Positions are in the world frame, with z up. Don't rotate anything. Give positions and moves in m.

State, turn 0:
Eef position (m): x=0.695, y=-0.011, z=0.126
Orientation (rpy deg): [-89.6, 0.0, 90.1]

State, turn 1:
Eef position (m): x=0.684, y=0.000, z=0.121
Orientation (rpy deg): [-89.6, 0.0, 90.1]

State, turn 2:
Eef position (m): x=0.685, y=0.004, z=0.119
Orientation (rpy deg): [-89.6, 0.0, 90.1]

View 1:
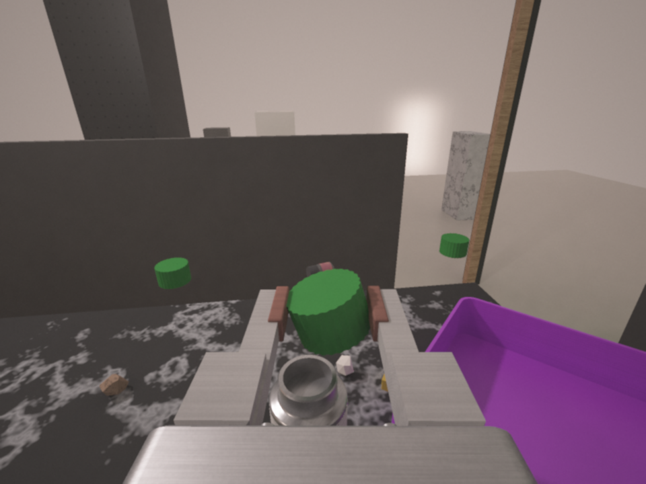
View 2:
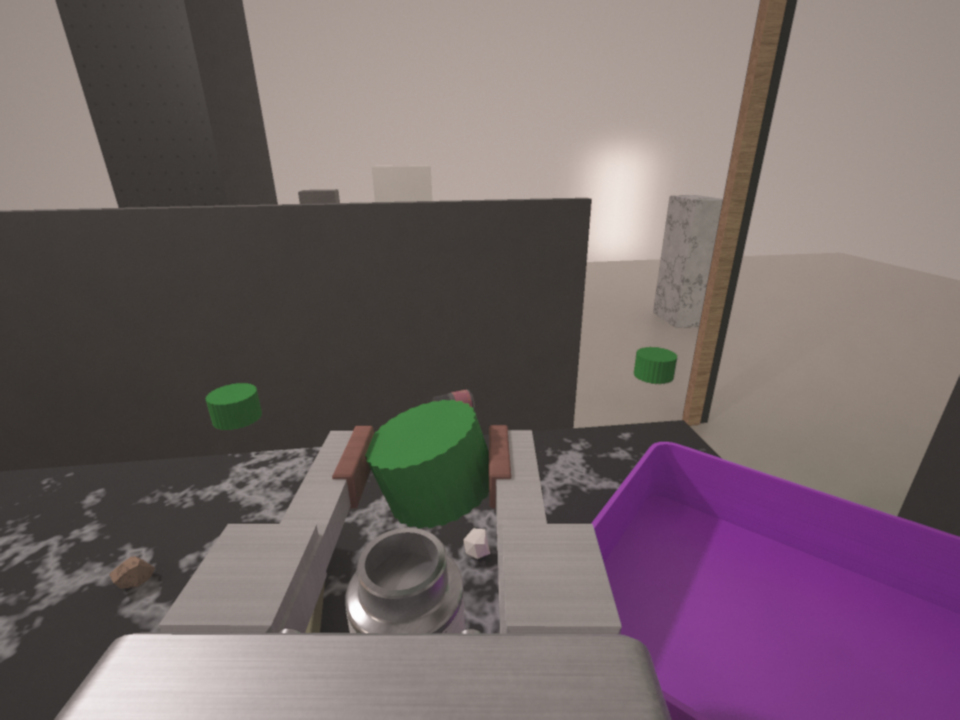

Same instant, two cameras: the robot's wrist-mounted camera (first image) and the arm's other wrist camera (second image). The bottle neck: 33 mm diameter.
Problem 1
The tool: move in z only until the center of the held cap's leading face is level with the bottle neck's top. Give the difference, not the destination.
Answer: x=0.000, y=0.000, z=-0.025
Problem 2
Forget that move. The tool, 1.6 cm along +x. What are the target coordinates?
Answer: x=0.701, y=0.004, z=0.119
